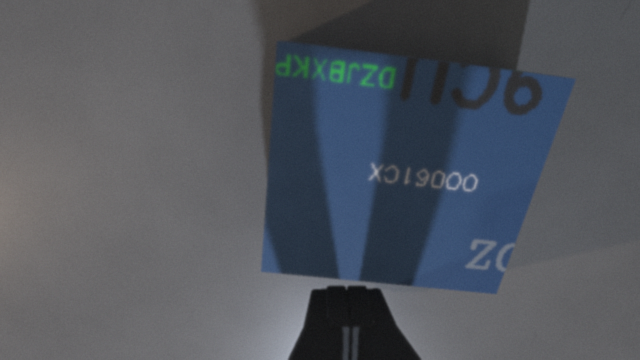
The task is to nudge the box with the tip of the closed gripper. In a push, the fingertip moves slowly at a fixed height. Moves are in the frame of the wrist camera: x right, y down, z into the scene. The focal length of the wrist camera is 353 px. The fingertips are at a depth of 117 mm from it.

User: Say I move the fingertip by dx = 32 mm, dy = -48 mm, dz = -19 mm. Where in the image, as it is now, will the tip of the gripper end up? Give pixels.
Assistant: (465, 164)

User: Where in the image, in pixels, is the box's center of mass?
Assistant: (392, 168)

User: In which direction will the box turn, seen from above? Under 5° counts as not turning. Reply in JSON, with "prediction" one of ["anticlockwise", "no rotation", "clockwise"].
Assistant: {"prediction": "anticlockwise"}
